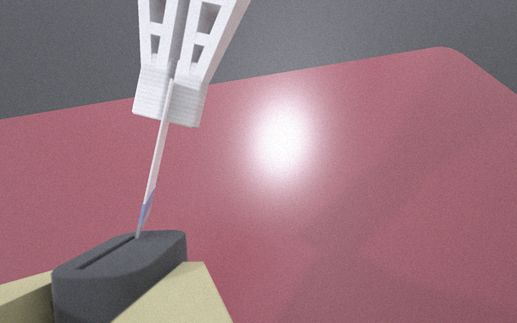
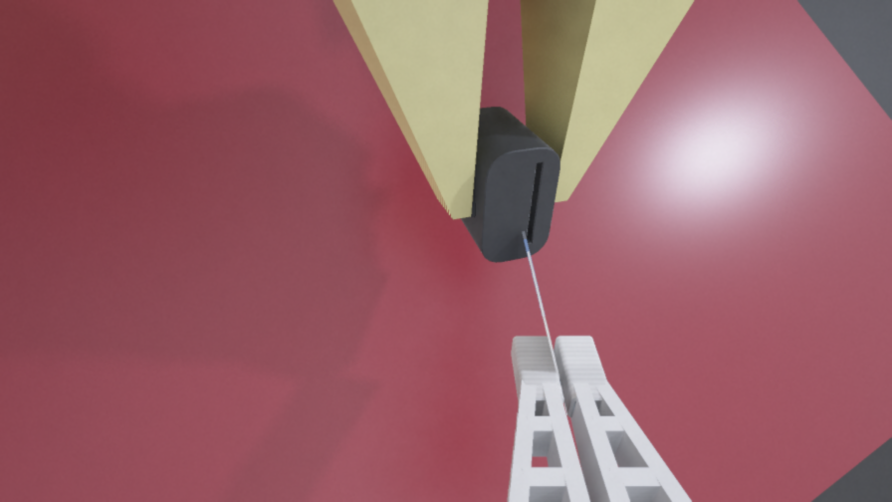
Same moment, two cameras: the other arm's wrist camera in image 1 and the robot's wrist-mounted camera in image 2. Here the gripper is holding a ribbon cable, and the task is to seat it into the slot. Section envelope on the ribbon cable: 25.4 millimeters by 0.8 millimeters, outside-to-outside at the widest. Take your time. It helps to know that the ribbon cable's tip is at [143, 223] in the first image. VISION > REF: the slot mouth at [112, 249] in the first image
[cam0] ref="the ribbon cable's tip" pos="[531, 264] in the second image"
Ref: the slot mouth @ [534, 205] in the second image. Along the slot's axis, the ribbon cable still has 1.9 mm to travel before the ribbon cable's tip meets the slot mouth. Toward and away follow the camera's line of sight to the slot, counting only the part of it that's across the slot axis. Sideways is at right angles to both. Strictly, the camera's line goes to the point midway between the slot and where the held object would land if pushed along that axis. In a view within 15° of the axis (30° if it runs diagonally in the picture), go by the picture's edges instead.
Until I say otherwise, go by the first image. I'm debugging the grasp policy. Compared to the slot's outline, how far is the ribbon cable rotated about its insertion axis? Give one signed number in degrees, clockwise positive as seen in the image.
-17°
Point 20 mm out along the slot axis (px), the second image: [569, 245]
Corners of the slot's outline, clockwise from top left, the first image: [74, 269], [133, 235], [138, 235], [82, 268]

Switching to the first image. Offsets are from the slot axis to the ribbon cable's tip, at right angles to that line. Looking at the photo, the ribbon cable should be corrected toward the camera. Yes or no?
Yes

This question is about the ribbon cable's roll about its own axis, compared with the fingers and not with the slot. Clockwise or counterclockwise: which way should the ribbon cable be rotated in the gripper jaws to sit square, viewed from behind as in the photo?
Clockwise
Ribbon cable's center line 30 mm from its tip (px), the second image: [548, 335]
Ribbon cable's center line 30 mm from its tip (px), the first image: [163, 131]
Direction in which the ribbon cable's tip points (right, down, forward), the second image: [0.00, -0.61, 0.80]
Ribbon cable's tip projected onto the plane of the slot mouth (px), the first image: [143, 229]

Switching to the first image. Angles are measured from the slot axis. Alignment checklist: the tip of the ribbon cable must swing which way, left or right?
right

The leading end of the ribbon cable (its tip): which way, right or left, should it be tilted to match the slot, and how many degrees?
Right, 15°
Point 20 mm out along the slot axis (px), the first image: [106, 171]
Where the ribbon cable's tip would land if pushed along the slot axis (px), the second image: [528, 260]
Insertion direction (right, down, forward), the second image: [-0.29, -0.59, 0.75]

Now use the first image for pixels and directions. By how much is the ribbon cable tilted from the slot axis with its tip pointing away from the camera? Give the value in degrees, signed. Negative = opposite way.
9

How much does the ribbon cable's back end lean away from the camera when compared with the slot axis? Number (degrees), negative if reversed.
-9

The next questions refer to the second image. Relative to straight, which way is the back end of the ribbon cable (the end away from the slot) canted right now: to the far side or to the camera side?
Camera side

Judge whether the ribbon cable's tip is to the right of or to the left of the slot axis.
Left

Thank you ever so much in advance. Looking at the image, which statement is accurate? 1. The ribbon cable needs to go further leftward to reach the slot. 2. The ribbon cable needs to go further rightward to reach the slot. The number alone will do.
2

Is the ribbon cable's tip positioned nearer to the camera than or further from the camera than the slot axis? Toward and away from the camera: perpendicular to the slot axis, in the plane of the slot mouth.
Further

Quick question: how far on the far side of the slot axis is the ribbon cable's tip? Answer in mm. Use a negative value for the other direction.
16.5
